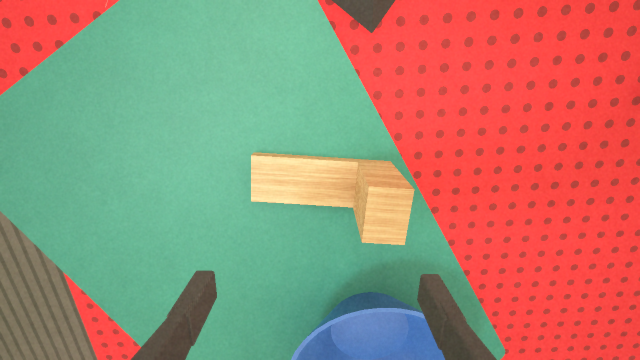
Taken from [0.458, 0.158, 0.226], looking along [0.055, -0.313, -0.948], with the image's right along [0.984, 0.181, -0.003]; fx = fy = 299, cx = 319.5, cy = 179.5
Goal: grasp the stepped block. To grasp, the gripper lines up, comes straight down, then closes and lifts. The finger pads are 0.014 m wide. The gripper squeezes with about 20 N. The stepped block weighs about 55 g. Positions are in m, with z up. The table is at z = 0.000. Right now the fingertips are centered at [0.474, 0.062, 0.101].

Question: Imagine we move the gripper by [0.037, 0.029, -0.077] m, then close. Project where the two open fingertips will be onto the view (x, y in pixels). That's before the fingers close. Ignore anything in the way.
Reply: [305, 189] and [445, 191]

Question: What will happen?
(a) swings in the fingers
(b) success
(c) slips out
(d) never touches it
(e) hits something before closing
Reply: b
